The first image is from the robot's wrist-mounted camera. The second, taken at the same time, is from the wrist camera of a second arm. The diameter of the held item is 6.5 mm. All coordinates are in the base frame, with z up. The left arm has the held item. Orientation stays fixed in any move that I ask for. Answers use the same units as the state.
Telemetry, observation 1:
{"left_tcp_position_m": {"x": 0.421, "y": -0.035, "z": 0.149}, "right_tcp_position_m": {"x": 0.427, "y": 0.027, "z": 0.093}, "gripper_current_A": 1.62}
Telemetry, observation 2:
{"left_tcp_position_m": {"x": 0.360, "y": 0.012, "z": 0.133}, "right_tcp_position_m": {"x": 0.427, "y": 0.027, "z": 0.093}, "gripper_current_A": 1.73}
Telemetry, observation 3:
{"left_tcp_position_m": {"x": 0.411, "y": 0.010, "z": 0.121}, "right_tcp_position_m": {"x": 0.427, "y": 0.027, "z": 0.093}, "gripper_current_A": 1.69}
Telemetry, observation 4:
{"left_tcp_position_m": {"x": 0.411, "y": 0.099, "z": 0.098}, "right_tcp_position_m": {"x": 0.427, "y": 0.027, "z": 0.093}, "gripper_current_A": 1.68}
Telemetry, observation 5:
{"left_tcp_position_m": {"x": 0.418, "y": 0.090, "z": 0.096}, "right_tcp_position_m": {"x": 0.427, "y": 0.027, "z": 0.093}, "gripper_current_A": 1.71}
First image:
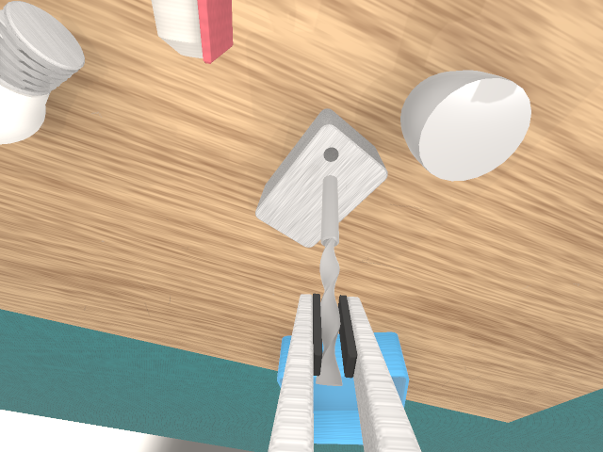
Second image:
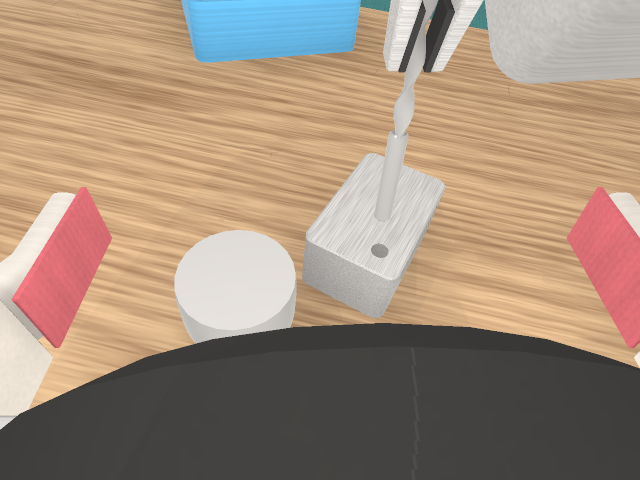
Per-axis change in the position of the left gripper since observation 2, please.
{"x": 0.058, "y": 0.078, "z": -0.037}

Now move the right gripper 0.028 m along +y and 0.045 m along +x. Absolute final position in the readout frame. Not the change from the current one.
{"x": 0.472, "y": 0.055, "z": 0.093}
